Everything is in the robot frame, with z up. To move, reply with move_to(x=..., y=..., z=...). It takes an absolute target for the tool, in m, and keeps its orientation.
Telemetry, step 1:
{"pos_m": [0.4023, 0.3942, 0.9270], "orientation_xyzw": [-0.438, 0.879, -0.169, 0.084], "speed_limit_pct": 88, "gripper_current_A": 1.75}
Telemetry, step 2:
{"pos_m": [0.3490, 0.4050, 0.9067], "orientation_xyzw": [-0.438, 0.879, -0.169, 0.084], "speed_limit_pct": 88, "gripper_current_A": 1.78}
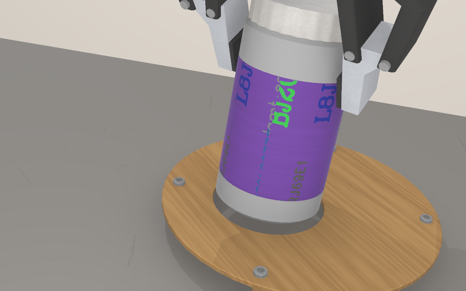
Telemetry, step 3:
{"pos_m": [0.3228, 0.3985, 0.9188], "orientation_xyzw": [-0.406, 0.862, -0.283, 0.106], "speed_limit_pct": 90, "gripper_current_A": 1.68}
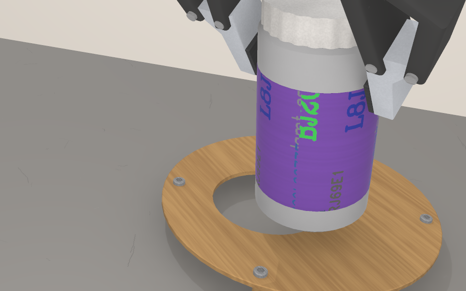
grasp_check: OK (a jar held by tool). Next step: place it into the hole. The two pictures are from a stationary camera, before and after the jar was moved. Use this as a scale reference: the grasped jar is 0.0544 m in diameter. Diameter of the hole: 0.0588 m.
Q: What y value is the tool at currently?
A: 0.3985
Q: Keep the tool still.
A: move_to(x=0.3228, y=0.3985, z=0.9188)
